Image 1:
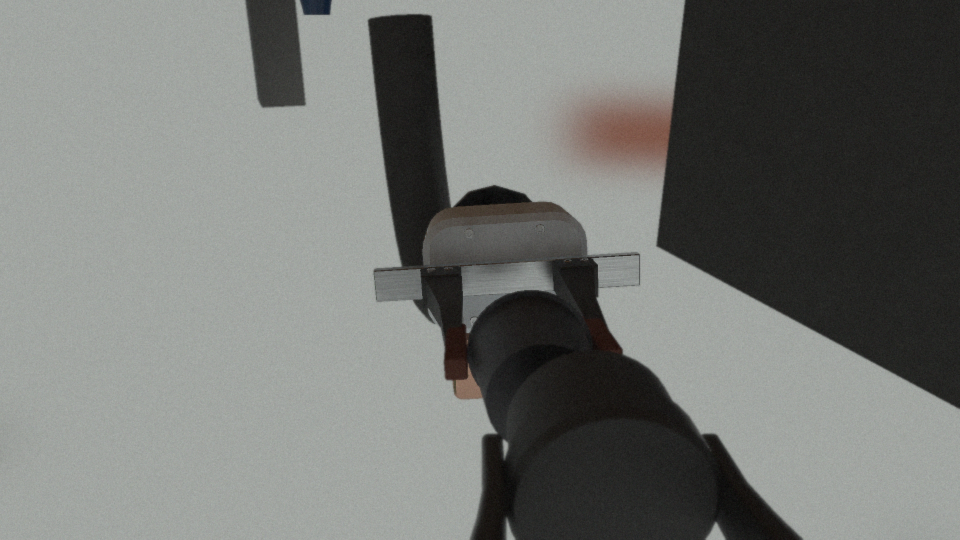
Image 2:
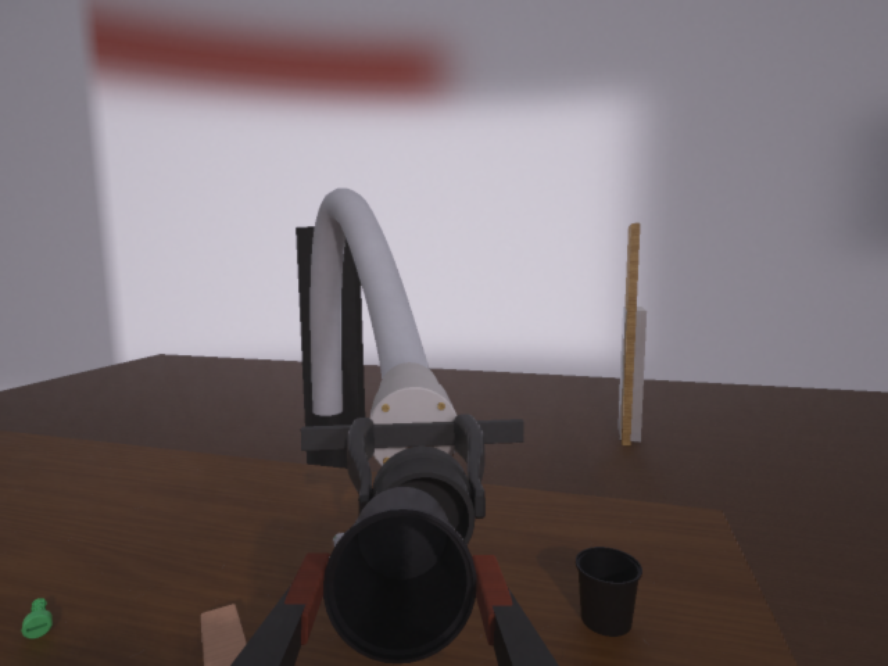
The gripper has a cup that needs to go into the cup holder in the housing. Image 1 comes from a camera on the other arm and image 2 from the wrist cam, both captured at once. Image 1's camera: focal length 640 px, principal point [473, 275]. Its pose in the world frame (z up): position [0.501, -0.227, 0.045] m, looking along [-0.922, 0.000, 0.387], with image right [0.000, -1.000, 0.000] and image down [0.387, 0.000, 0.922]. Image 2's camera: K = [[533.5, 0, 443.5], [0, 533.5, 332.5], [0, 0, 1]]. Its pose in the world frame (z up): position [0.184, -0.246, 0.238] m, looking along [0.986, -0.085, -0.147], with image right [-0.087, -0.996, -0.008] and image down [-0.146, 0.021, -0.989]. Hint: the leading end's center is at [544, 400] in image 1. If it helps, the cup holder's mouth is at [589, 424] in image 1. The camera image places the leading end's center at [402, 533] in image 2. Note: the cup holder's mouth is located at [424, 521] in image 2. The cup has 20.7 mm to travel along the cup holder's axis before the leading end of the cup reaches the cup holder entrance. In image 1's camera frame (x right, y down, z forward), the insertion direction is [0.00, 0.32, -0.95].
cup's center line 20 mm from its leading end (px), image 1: [536, 372]
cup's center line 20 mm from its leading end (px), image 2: [401, 557]
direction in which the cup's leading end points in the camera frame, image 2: [-0.06, 0.02, 1.00]
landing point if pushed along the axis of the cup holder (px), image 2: [402, 509]
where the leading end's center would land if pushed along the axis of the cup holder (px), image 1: [553, 444]

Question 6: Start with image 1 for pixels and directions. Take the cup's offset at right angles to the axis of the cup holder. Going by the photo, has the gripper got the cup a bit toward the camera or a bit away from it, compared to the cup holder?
A bit away from the camera, 3.0 mm.

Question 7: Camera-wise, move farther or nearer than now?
Nearer

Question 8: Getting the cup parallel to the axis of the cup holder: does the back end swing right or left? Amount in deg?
2.6° right

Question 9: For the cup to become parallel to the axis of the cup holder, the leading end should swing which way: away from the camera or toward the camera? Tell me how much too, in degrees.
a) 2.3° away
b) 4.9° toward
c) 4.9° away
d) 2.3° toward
c

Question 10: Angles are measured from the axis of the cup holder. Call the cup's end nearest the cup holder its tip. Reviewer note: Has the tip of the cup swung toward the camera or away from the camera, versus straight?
The tip has swung 4.9° toward the camera.
